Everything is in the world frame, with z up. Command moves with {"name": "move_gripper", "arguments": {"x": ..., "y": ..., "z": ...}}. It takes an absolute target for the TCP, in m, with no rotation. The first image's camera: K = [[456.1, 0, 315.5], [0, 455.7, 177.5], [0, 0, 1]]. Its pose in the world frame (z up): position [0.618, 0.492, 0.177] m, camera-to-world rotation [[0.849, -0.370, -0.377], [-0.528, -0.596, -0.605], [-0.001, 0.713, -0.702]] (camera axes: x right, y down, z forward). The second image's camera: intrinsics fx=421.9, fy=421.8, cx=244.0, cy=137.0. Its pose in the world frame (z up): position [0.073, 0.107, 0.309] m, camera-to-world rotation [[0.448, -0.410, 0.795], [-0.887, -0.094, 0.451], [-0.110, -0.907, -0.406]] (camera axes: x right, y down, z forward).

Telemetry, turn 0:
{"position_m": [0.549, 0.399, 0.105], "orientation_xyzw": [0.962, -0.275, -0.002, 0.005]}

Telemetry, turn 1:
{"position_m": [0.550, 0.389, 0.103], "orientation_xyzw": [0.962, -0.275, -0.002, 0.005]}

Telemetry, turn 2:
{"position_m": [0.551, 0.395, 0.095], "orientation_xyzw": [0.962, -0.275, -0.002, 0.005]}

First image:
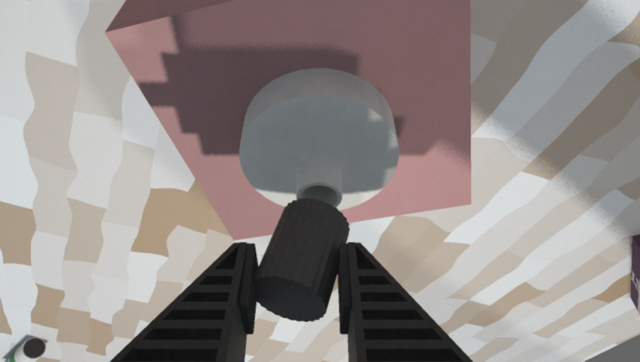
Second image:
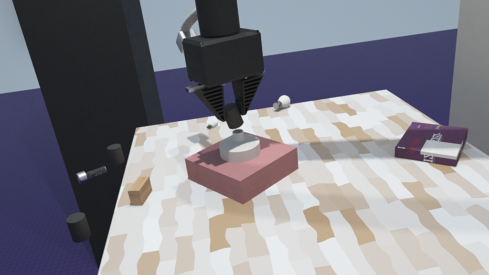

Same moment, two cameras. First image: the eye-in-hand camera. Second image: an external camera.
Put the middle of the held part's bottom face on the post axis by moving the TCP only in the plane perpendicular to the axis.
{"name": "move_gripper", "arguments": {"x": 0.552, "y": 0.394, "z": 0.095}}
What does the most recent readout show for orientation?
[0.962, -0.275, -0.002, 0.005]
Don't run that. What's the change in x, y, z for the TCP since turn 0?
[0.002, -0.004, -0.010]
